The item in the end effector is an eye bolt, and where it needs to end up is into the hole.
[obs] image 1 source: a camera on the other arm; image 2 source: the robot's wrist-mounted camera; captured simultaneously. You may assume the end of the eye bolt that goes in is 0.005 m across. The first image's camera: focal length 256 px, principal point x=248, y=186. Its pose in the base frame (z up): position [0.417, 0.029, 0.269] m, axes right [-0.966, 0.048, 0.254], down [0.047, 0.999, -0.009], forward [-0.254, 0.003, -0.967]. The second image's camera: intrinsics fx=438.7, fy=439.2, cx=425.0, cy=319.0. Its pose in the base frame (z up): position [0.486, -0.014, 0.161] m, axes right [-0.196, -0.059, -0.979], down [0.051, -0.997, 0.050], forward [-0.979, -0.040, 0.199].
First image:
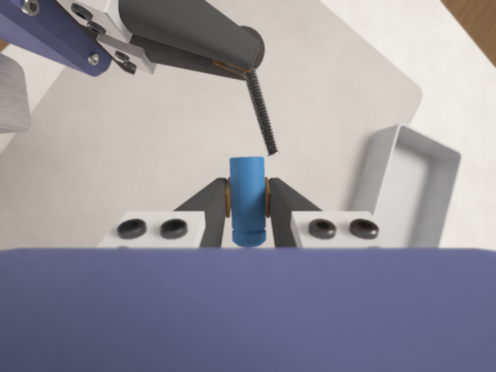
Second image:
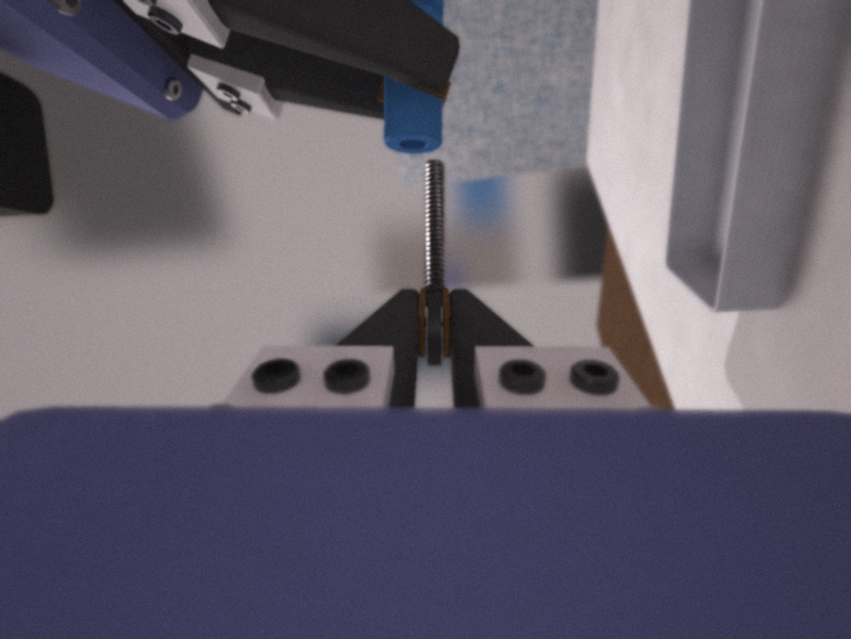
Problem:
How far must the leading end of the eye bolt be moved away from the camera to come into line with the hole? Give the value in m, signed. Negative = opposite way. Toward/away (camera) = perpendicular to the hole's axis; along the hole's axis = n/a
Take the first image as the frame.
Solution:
-0.0059
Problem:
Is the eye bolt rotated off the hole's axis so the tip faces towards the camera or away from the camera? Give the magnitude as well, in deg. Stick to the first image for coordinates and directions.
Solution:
away, 2°
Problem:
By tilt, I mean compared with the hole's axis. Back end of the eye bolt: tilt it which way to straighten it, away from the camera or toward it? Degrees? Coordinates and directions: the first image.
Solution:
Away from the camera, 2°
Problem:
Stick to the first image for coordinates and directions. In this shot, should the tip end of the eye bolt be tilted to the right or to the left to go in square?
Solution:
It should be tilted to the left.
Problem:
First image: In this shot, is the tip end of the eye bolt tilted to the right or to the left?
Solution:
It's tilted to the right.
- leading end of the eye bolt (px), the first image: x=273, y=154
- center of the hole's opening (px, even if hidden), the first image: x=246, y=157
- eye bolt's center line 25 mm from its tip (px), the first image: x=254, y=89
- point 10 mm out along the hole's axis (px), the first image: x=245, y=128
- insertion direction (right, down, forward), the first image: [0.03, 1.00, 0.07]
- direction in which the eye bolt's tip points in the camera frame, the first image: [0.29, 0.95, 0.08]
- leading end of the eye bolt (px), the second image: x=434, y=164
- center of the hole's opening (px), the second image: x=413, y=144
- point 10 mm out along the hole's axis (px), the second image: x=412, y=192
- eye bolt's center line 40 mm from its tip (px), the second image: x=434, y=330
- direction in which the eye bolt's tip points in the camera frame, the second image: [0.01, -0.98, 0.21]
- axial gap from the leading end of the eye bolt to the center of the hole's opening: 0.0009 m
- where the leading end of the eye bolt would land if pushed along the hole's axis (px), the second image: x=434, y=160
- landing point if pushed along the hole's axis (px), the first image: x=273, y=157
